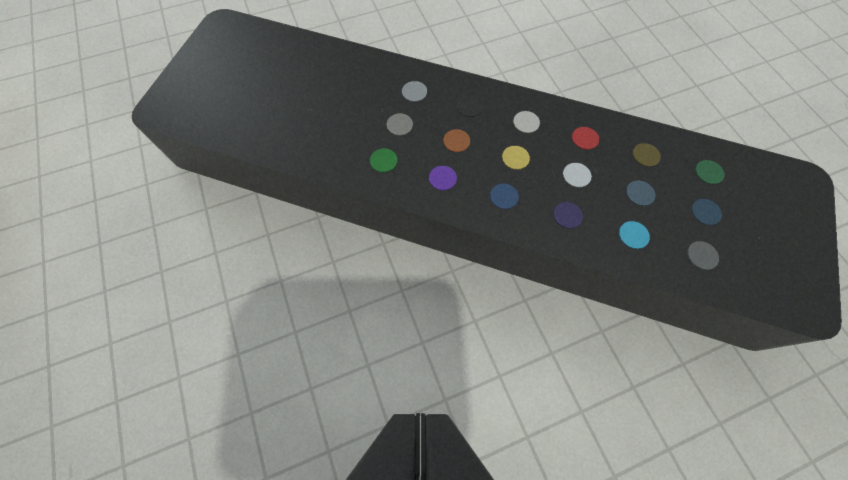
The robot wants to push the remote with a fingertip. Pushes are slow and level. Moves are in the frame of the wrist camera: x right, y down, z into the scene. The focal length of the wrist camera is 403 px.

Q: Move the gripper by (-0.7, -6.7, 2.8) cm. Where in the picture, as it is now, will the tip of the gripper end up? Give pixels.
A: (396, 150)

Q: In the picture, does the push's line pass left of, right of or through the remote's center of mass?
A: Left of it

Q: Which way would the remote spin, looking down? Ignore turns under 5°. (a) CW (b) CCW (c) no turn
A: a

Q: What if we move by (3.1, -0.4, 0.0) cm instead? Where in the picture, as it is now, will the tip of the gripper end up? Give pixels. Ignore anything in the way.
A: (563, 406)

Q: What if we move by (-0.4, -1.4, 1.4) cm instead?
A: (406, 344)

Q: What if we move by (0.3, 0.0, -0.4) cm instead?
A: (434, 433)

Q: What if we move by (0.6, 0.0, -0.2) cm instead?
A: (448, 430)
